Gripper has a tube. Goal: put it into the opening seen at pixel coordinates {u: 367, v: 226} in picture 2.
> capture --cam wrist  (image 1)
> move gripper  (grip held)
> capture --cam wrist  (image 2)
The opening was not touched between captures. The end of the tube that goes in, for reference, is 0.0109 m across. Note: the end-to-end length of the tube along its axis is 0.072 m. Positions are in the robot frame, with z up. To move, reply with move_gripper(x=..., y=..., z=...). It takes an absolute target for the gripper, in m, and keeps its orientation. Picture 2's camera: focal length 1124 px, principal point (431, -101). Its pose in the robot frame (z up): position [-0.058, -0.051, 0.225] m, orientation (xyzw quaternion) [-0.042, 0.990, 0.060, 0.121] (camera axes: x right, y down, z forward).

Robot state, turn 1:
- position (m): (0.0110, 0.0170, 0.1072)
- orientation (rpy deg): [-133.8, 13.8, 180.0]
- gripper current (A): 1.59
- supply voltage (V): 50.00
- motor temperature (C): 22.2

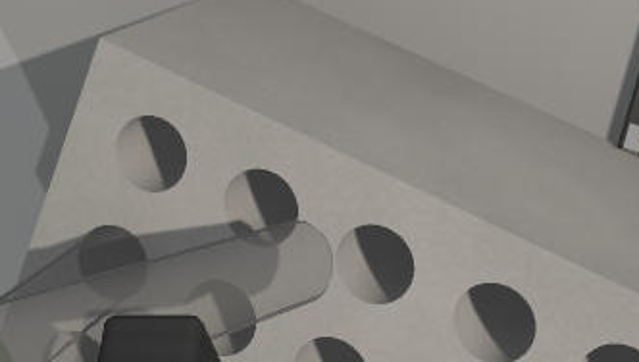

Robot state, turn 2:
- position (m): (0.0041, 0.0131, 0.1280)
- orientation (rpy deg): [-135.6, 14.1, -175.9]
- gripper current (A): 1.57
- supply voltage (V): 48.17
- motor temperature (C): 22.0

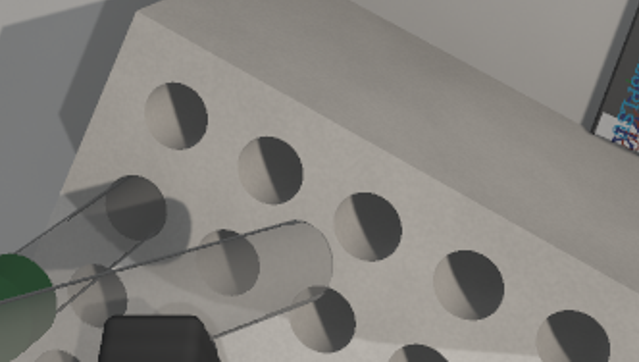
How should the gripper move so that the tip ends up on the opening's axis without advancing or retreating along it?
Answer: move_gripper(x=0.0042, y=0.0210, z=0.1280)

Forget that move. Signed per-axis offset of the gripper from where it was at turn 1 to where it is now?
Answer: (-0.0069, -0.0039, 0.0208)

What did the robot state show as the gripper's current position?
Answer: (0.0041, 0.0131, 0.1280)

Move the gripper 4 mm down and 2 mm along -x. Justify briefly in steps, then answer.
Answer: Now at (0.0041, 0.0131, 0.1280)
Move by (-0.0020, 0.0000, -0.0040)
x: 0.0041 - 0.0020 = 0.0021
y: 0.0131 + 0.0000 = 0.0131
z: 0.1280 - 0.0040 = 0.1240
=> move_gripper(x=0.0021, y=0.0131, z=0.1240)
